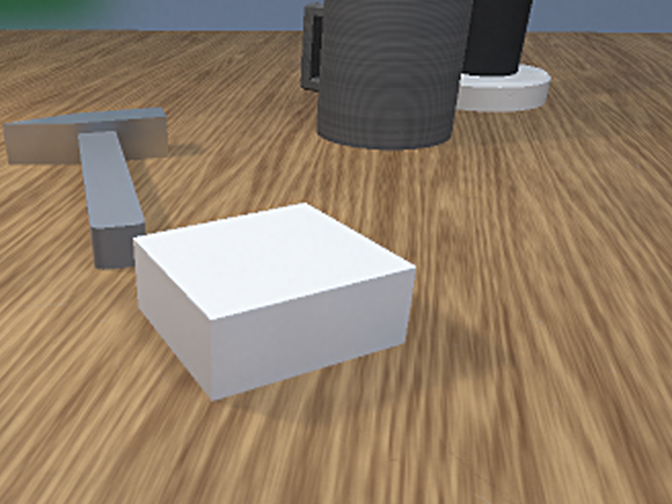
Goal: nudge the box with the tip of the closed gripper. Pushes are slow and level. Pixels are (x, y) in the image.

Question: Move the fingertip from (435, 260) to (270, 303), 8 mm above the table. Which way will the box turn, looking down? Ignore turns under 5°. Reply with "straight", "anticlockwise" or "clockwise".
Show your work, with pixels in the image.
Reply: In the image, it goes mostly left.
The center of mass is at (264, 288). Projected to the push's height, it's at (264, 305).
The push's line passes through the center of mass.
Pushing left, through the center of mass, slides it with almost no turn.
Answer: straight
